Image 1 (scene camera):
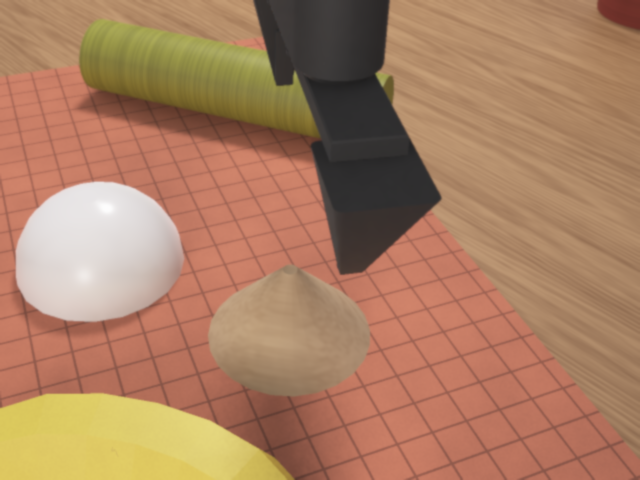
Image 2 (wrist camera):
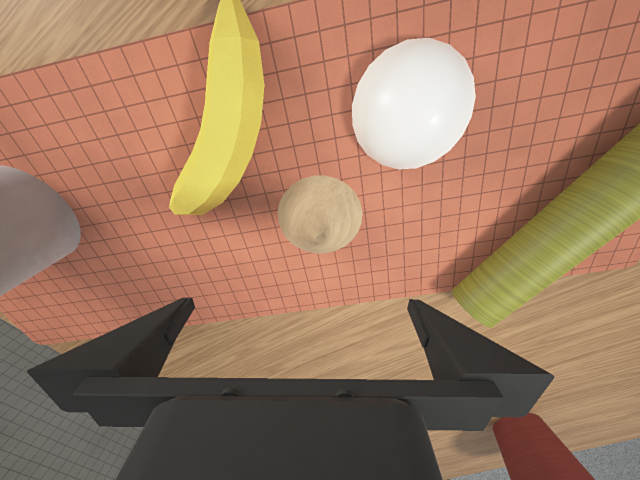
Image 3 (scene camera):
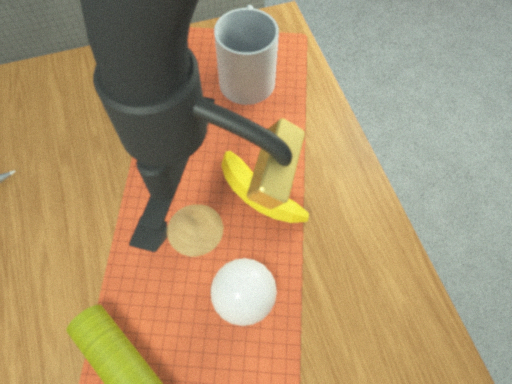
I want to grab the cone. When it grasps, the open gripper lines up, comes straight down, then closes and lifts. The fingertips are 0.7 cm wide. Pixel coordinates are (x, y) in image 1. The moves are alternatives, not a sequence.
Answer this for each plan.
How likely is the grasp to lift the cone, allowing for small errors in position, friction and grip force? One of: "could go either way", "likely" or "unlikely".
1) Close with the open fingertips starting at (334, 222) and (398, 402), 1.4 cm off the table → unlikely
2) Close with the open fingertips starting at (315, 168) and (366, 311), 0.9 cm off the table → unlikely
